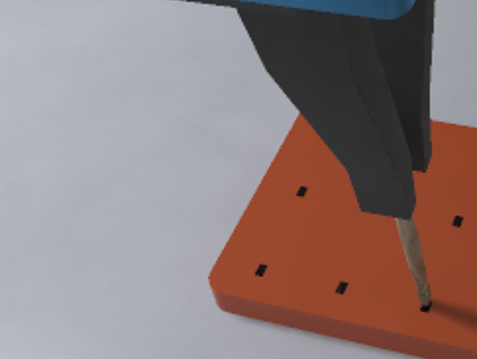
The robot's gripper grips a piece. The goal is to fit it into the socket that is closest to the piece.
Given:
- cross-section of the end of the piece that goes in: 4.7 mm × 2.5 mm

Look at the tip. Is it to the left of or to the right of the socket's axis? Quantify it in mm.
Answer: Right, 0.1 mm

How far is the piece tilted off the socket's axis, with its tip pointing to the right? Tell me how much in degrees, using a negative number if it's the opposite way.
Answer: 11.1

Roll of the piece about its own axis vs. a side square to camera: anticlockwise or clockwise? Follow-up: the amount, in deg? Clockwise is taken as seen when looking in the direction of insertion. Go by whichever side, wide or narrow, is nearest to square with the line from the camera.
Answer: Hard to tell from this view: probably between 34.0 degrees clockwise and 8.0 degrees anticlockwise. A closer look or another angle would help.

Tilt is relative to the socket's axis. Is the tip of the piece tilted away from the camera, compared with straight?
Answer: No

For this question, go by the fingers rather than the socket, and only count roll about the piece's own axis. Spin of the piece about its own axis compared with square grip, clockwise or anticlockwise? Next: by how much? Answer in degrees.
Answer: Unclear from this view: somewhere between 26.0 degrees clockwise and 16.0 degrees anticlockwise. A closer look or another angle would help.

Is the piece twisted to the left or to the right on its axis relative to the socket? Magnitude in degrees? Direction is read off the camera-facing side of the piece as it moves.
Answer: Unclear from this view: probably between 11.0 degrees left and 31.0 degrees right. A closer look or another angle would help.

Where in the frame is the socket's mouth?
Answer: (426, 306)

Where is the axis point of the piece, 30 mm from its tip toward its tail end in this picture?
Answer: (408, 231)

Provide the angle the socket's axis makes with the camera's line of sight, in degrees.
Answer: 39.8 degrees

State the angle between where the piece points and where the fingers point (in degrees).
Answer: 17.1 degrees

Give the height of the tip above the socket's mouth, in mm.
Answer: 1.7 mm

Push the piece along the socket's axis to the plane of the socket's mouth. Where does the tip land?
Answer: (426, 303)
